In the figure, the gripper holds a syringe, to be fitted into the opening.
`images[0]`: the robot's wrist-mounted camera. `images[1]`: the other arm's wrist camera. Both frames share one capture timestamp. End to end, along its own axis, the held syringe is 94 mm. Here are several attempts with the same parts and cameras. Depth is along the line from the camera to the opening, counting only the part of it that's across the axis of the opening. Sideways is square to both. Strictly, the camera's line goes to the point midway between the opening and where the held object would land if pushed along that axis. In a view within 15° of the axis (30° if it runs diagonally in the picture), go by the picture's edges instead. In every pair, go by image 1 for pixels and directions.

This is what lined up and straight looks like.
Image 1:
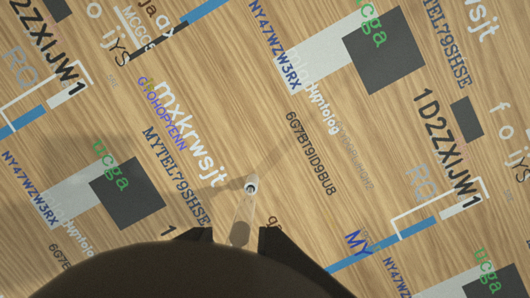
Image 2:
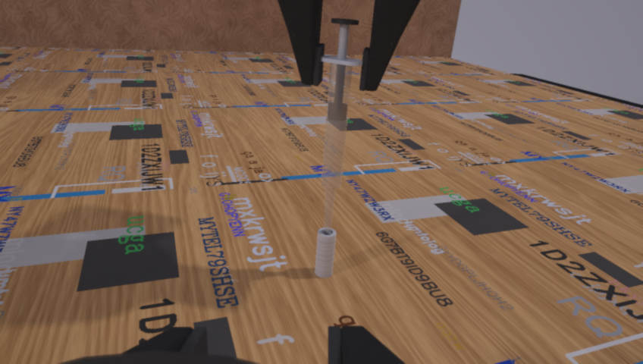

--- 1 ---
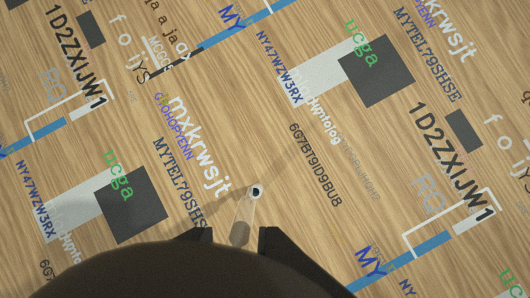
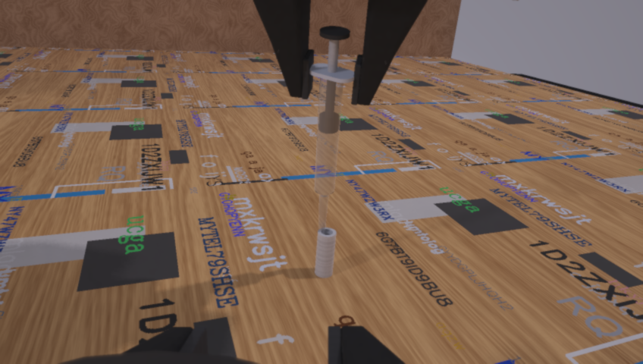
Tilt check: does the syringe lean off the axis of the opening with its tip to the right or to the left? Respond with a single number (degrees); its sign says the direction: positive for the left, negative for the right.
+0.9
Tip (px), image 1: (250, 189)
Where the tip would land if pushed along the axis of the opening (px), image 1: (250, 189)
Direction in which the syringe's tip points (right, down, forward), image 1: [0.01, -0.14, 0.99]
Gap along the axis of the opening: 0.8 mm

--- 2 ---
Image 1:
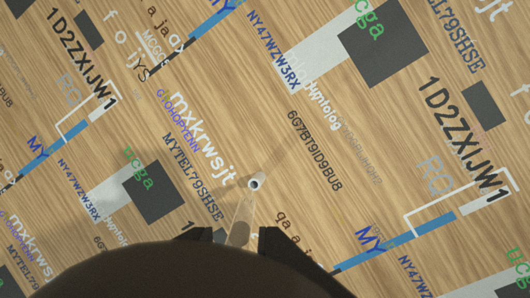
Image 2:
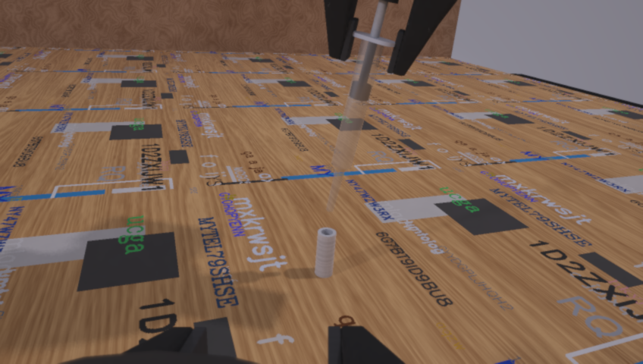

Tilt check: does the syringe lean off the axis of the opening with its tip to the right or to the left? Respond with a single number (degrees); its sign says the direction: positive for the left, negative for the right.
+8.7
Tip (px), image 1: (250, 189)
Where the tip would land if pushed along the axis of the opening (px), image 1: (254, 184)
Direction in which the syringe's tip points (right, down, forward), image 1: [0.01, -0.14, 0.99]
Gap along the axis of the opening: 11.8 mm

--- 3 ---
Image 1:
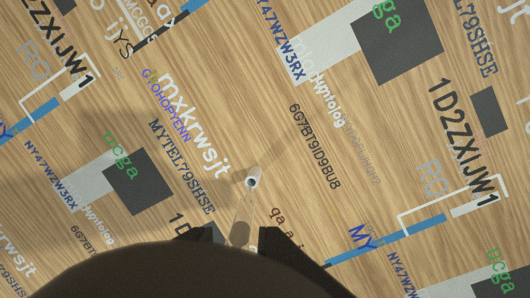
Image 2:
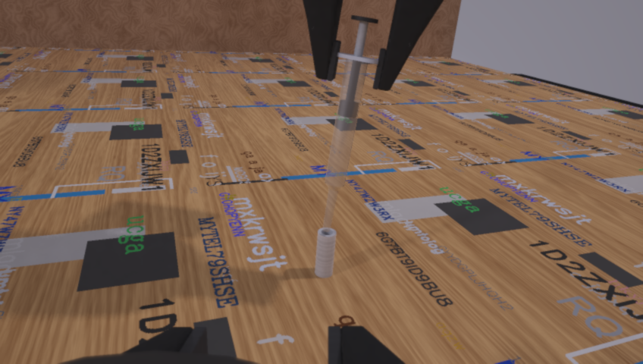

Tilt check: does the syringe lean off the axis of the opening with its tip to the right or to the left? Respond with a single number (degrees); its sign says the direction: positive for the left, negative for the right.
+2.6
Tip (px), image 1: (250, 189)
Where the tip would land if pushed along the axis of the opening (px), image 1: (251, 187)
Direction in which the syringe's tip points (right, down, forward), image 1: [0.01, -0.14, 0.99]
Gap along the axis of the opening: 3.0 mm

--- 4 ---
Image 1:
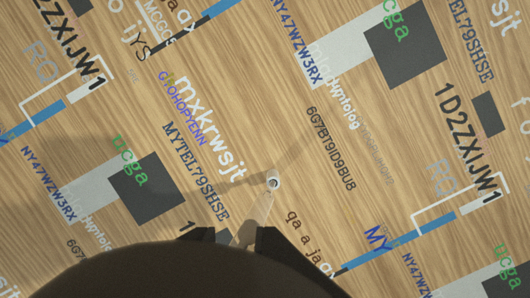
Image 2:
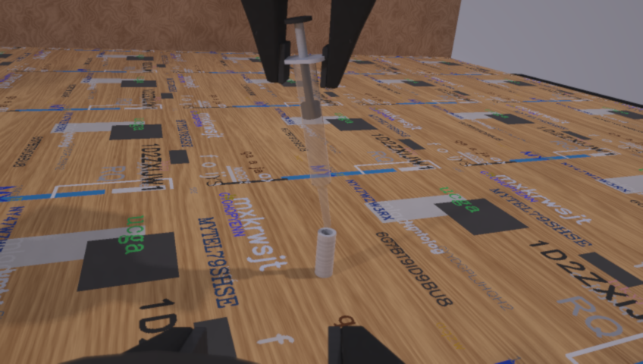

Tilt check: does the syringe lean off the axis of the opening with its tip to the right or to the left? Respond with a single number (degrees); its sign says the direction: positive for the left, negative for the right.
-11.0
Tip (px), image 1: (273, 182)
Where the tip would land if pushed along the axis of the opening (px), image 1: (273, 181)
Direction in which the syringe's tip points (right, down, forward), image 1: [0.20, -0.21, 0.96]
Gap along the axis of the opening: 2.7 mm

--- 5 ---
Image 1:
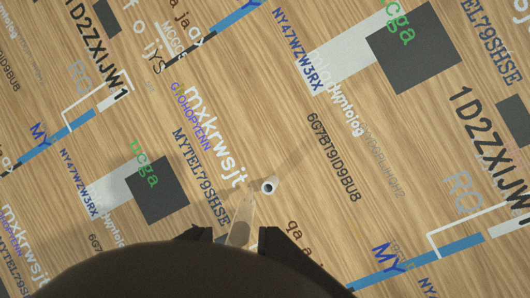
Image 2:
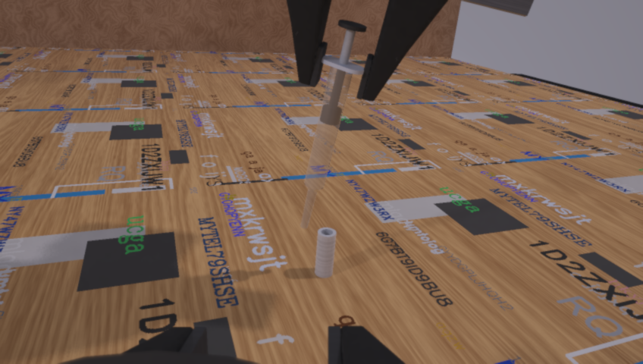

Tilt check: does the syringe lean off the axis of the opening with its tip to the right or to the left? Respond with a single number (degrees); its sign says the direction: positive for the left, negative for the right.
+9.1
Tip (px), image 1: (250, 189)
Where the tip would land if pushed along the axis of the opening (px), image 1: (251, 188)
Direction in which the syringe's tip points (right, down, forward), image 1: [0.01, -0.14, 0.99]
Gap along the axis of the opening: 1.9 mm
